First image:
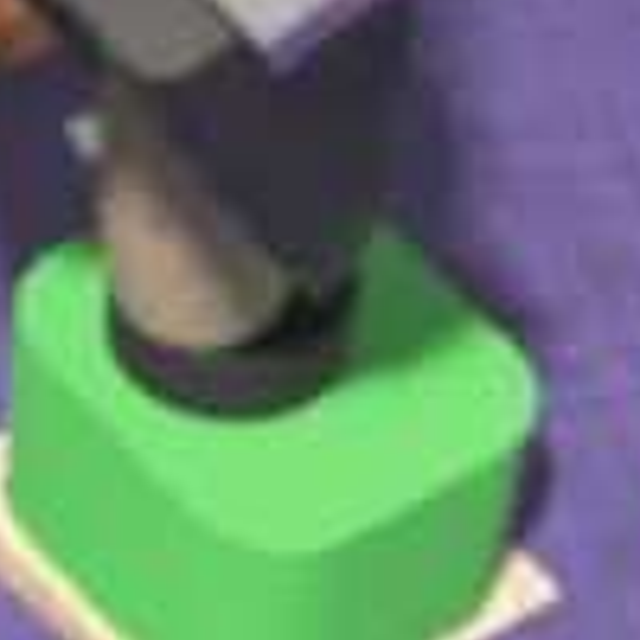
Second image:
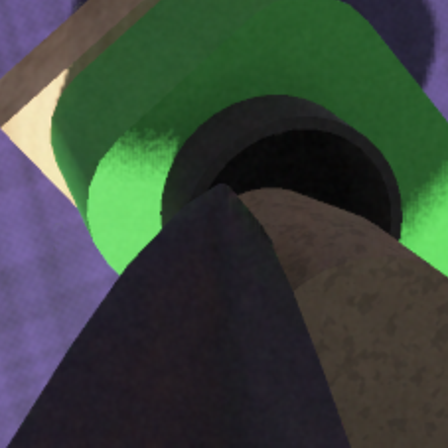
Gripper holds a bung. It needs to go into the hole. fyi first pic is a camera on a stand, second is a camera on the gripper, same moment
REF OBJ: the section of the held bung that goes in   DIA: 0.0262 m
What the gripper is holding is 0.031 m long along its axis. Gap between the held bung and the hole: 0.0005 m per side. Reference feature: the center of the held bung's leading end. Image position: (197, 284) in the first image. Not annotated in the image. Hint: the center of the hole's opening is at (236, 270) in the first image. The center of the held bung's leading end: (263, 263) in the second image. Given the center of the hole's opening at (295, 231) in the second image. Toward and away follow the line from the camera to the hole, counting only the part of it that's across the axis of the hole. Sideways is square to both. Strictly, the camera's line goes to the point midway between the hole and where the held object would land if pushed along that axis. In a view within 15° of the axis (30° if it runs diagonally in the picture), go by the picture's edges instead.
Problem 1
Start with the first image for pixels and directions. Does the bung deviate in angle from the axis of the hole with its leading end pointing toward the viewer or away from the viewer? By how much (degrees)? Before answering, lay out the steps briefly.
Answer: Leading end at (197, 284)
10 mm back along its center line: (204, 226)
If it were straight, that would be at (204, 226)
The difference has a component of 0.0 px toward the viewer
At about 6.26 px/mm, that's 0.0 / 6.26 = 0.0 mm
Its back end leans asin(0.0 / 10) = 0° that way
Answer: 0 degrees

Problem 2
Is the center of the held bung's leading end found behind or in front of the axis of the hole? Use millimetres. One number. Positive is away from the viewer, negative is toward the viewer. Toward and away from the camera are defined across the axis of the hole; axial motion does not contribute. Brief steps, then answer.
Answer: The first image: leading end at (197, 284), hole at (236, 270)
The second image: leading end at (263, 263), hole at (295, 231)
Let g be the gap along the axis, d the offset away from the first image's camera, and s the offset to the right in the first image
s ≈ -4.3 mm
In the first image it looks -2.3 mm out along the axis: 0.68 g + 0.73 d = -2.3
In the second image it looks 0.1 mm out along the axis: 0.51 g - 0.6 d + 0.62 s = 0.1
Solving: g = 0.8 mm, d = -3.9 mm
Answer: -3.9
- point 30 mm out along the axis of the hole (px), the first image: (261, 93)
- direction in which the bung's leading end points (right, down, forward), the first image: [-0.10, 0.65, 0.75]
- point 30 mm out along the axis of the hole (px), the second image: (400, 341)
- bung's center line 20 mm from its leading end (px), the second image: (323, 337)
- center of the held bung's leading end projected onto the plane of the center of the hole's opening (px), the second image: (261, 261)
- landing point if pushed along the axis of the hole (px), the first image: (196, 288)
